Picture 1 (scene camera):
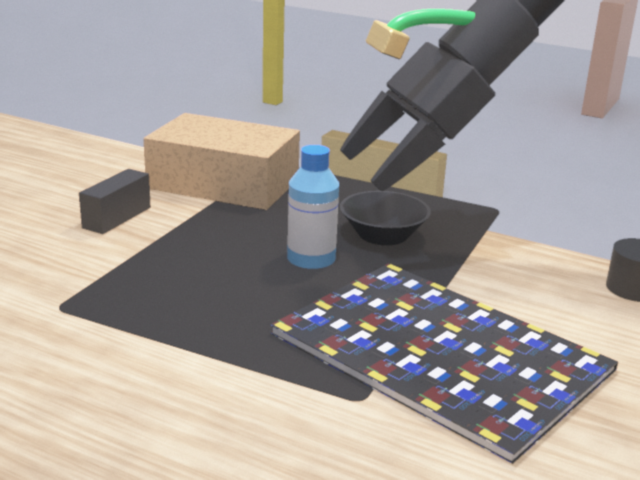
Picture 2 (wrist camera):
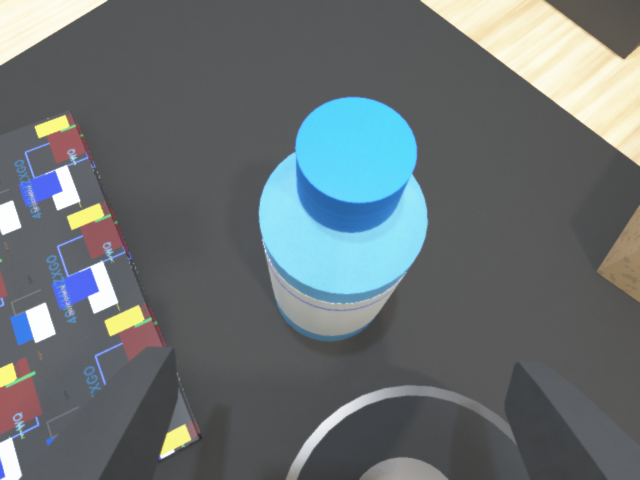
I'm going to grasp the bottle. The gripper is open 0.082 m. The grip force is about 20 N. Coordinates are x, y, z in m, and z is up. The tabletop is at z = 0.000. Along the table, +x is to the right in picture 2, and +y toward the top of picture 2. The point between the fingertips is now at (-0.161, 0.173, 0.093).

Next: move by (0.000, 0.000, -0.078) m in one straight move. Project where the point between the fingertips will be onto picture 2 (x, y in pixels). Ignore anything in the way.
(328, 394)

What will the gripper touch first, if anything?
The bowl
